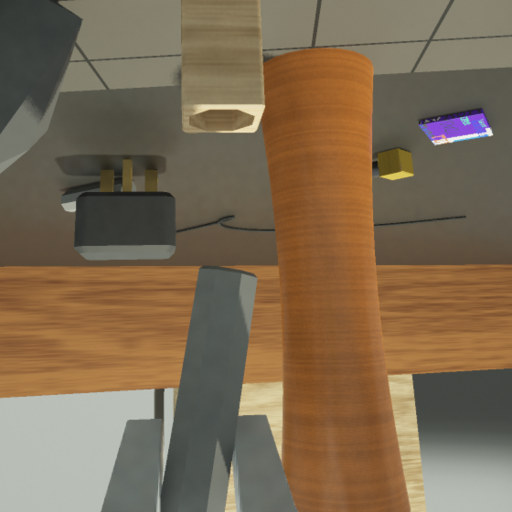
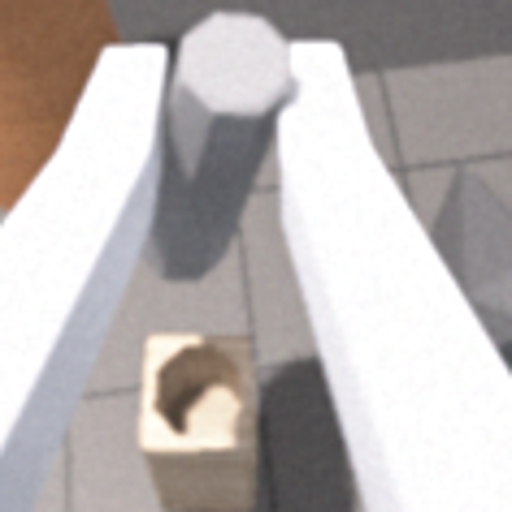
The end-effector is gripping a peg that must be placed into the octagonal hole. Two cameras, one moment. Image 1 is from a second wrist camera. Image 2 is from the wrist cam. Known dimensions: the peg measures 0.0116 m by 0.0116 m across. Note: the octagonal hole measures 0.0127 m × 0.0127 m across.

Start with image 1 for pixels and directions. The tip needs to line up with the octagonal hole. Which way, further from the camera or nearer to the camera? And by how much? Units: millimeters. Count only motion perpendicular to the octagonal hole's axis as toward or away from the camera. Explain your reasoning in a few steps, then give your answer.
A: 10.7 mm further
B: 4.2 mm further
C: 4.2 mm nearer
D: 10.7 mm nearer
Image 1: tip at (228, 270), octagonal hole at (221, 120)
Image 2: tip at (181, 239), octagonal hole at (197, 389)
Let g be the gap along the axis, d the offset away from image 1's camera, and s the offset to the right in image 1
s ≈ 0.5 mm
In image 1 it looks 30.1 mm out along the axis: 0.94 g + 0.33 d = 30.1
In image 2 it looks 18.4 mm out along the axis: 0.29 g + 0.95 d + 0.14 s = 18.4
Solving: g = 28.3 mm, d = 10.7 mm
=> D
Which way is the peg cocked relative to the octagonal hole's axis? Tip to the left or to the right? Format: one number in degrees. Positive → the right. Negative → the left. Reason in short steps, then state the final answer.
Tip at (228, 270)
30 mm back along its center line: (203, 431)
If it were straight, that would be at (232, 433)
The difference has a component of 29.2 px to the left
At about 5.36 px/mm, that's 29.2 / 5.36 = 5.4 mm
Its back end leans asin(5.4 / 30) = 10° that way, so its tip points to the right
=> 10
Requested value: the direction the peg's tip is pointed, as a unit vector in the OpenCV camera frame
[0.15, -0.94, 0.29]
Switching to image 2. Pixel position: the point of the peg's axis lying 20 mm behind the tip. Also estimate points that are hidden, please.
(201, 175)
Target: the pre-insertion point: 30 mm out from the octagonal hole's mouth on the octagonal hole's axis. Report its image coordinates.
(185, 314)
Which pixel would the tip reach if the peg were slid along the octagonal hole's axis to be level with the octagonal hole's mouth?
(192, 315)
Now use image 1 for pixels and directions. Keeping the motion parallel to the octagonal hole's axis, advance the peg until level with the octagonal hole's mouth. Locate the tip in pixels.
(224, 137)
